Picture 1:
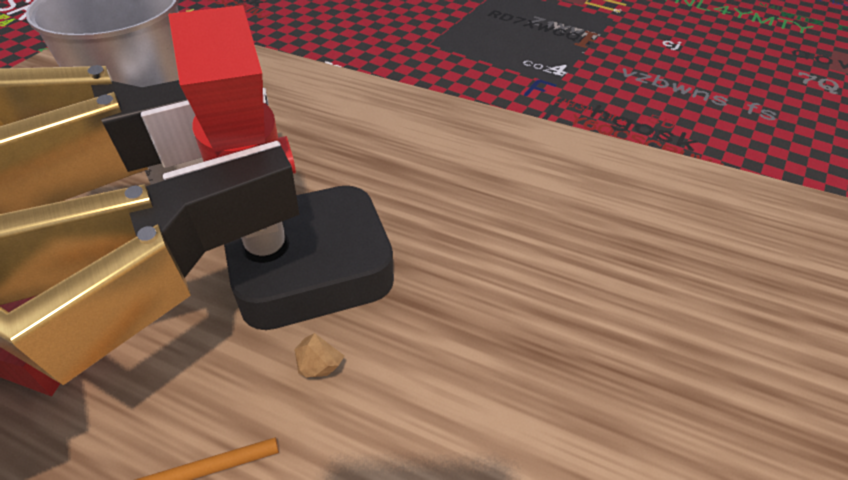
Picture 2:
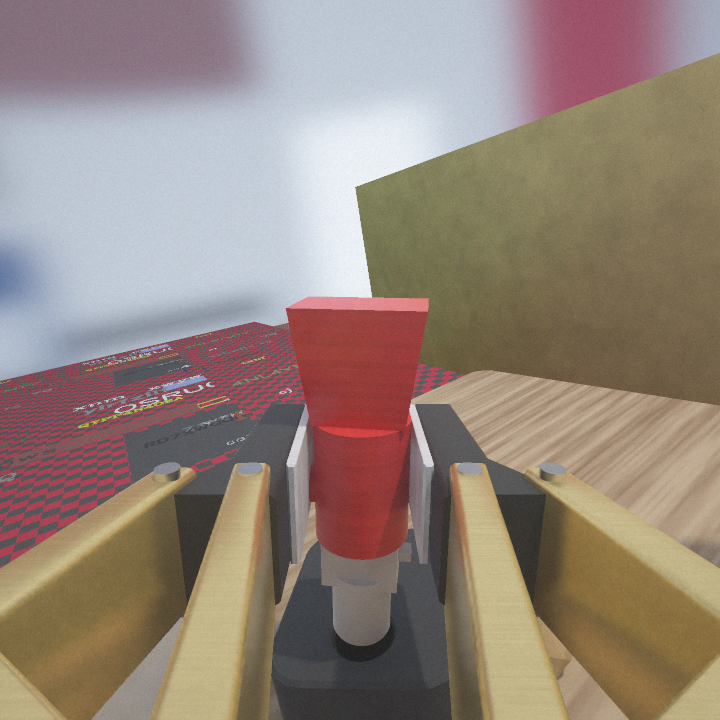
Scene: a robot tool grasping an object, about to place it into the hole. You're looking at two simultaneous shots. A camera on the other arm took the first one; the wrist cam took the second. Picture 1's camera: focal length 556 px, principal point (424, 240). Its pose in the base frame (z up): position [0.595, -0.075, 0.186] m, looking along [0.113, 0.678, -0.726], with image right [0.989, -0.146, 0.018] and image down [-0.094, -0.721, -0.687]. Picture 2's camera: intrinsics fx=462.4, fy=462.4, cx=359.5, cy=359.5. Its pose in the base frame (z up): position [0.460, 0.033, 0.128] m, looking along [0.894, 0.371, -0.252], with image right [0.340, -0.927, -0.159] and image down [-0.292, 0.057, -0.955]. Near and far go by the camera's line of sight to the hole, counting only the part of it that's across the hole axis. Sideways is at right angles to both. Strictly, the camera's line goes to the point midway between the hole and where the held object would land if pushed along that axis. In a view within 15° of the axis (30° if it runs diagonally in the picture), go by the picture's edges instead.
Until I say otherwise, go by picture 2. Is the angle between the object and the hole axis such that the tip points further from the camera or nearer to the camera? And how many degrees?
Further, 2°
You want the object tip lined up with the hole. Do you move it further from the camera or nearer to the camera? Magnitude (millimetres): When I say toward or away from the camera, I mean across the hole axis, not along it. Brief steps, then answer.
Picture 2: tip at (361, 622), hole at (363, 632)
Picture 1: tip at (264, 239), hole at (265, 245)
Let g be the gap along the axis, d the offset away from picture 2's camera, and s the offset to the right in picture 2
s ≈ 0.0 mm
In picture 2 it looks 2.6 mm out along the axis: 0.71 g + 0.7 d = 2.6
In picture 1 it looks 0.0 mm across the axis (right is positive): 0.96 d + 0.26 s = 0.0
Solving: g = 3.7 mm, d = 0.0 mm
Final answer: 0.0 mm
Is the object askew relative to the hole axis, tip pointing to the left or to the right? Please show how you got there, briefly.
Tip at (361, 622)
50 mm back along its center line: (361, 464)
If it were straight, that would be at (331, 465)
The difference has a component of 30.3 px to the right
At about 3.89 px/mm, that's 30.3 / 3.89 = 7.8 mm
Its back end leans asin(7.8 / 50) = 9° that way, so its tip points to the left
Final answer: Left
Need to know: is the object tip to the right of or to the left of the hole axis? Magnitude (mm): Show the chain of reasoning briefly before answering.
Tip at (361, 622), hole at (363, 632)
Gap along the axis ≈ 3.6 mm
Pushed straight in, it lands at (363, 632)
Its miss has a component of 0.1 px to the left
Scale that way ≈ 3.5 px/mm
Offset = 0.1 / 3.5 = 0.0 mm
Final answer: 0.0 mm
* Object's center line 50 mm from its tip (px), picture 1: (241, 151)
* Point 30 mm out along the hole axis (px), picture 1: (250, 189)
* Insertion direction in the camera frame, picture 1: [-0.02, 0.69, 0.73]
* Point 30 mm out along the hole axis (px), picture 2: (346, 543)
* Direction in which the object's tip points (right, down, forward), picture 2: [0.00, 0.96, 0.26]
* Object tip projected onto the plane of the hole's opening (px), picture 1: (265, 245)
